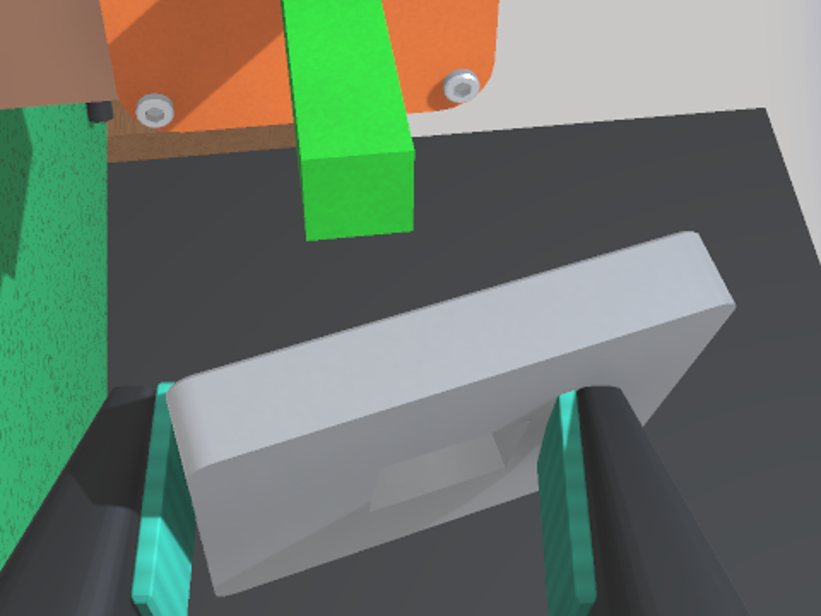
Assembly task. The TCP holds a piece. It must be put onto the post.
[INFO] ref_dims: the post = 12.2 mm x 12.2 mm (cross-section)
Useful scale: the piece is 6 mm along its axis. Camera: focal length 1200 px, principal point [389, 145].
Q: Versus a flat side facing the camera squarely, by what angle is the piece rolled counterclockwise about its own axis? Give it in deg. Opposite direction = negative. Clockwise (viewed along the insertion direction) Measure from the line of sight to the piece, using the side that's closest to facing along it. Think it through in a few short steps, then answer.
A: Across its leading end, its midline runs from [184, 471] to [636, 330]
Square to the camera, that would run from [192, 484] to [643, 312]
So it's rolled about 12° clockwise
Answer: -12
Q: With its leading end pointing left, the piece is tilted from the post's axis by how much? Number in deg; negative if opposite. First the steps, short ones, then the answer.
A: Leading end at [420, 397]
10 mm back along its center line: [462, 511]
If it were straight, that would be at [439, 500]
The difference has a component of 21.5 px right
At about 12.51 px/mm, that's 21.5 / 12.51 = 1.7 mm
Its tail end leans asin(1.7 / 10) = 10° that way, so its leading end points left
Answer: 10
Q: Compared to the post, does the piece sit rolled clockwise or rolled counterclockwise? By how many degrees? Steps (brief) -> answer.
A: Across its leading end, its midline runs from [184, 471] to [636, 330]
Matched to the post, that would run from [184, 471] to [636, 330]
So it's rolled about 0°
Answer: 0°
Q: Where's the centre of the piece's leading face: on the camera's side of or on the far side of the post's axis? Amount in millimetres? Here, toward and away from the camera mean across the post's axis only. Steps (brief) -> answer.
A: Leading end at [420, 397], post at [359, 196]
Gap along the axis ≈ 33.5 mm
Pushed straight on, it lands at [373, 143]
Its miss has a component of 50.1 px towards the camera
Scale that way ≈ 6.85 px/mm
Offset = 50.1 / 6.85 = 7.3 mm
Answer: 7.3 mm to the camera's side
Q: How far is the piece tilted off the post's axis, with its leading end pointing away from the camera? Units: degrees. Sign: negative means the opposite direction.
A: -20
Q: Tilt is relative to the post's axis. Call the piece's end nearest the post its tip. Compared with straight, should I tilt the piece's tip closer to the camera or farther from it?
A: Farther from the camera.
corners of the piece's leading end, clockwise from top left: [161, 382], [704, 223], [586, 408], [199, 533]
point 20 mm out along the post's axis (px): [381, 336]
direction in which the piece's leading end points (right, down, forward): [-0.33, -0.82, 0.47]
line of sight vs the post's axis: 43°
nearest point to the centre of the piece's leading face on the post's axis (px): [400, 452]
